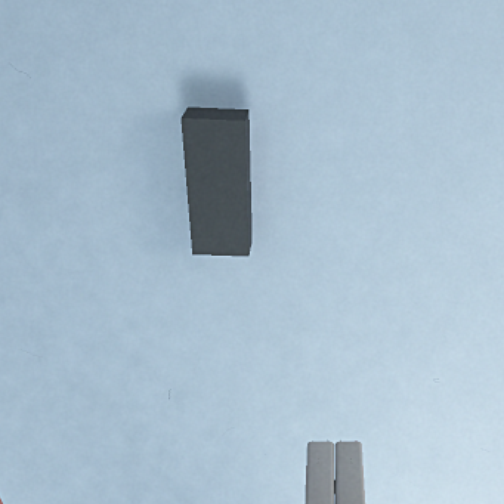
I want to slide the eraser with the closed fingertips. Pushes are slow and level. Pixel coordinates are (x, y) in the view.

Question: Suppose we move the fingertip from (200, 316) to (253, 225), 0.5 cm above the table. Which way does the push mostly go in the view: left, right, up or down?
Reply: up

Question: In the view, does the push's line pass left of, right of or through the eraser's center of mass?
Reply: Right of it

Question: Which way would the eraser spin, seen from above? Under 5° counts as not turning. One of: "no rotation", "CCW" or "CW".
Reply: CCW
